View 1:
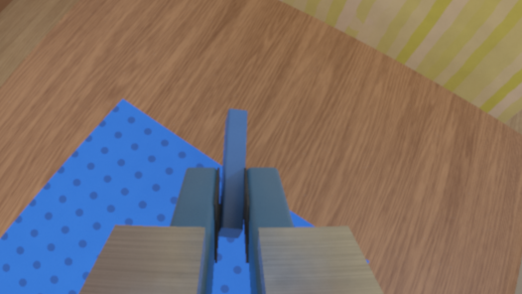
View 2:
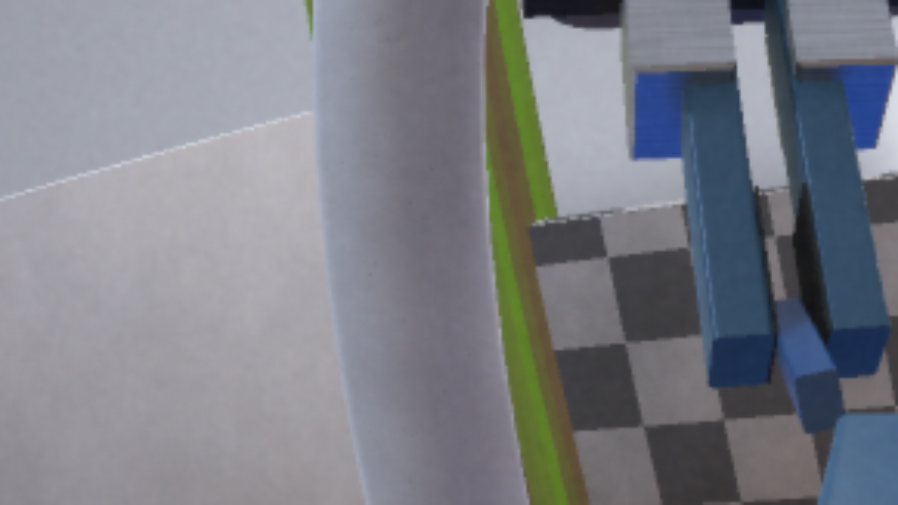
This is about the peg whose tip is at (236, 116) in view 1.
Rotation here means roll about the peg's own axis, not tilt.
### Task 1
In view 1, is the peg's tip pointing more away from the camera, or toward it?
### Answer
away
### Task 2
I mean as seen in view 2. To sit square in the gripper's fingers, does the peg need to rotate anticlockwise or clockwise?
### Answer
clockwise
